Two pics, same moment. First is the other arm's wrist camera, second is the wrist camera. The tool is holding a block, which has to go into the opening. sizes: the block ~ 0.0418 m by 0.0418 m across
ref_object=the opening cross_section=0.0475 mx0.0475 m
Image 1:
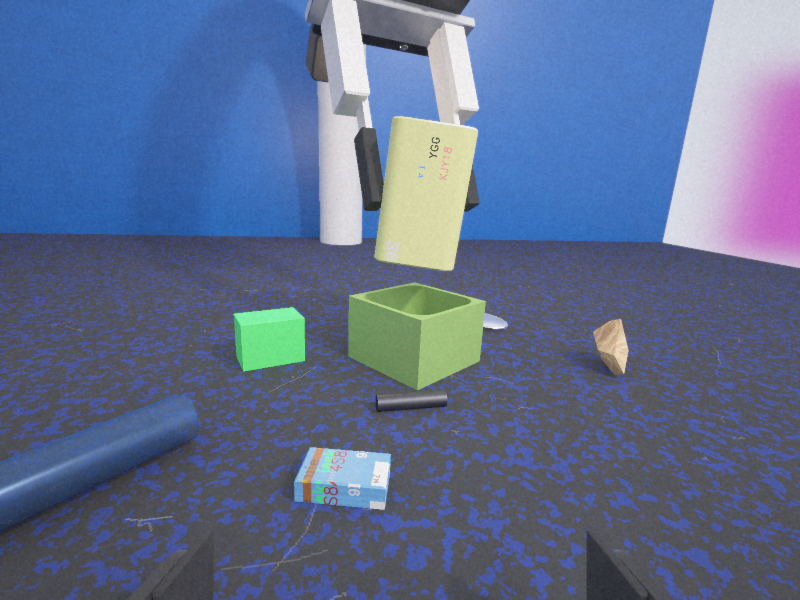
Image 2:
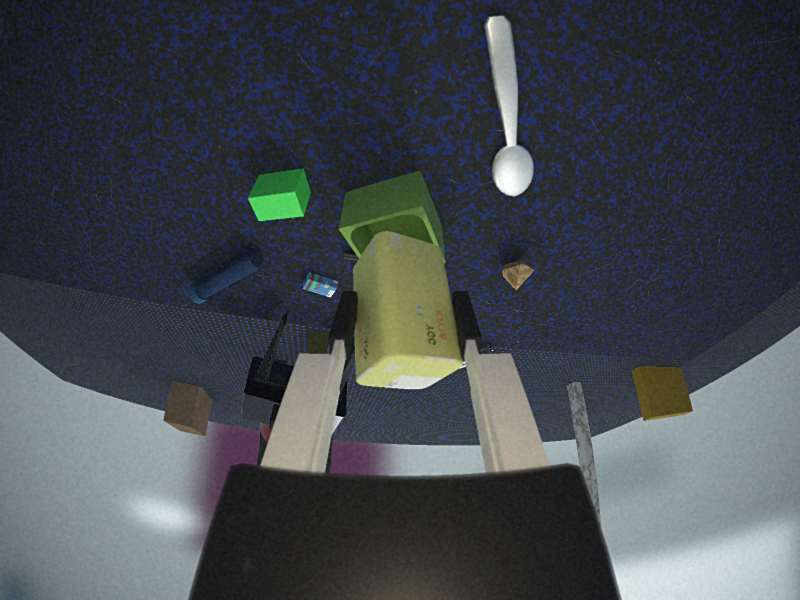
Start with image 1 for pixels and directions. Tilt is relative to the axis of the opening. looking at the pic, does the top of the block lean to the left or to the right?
right
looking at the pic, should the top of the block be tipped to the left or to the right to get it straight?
left
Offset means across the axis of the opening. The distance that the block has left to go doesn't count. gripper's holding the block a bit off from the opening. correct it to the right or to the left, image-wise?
to the right
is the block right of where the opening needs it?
no
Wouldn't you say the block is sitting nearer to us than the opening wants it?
No
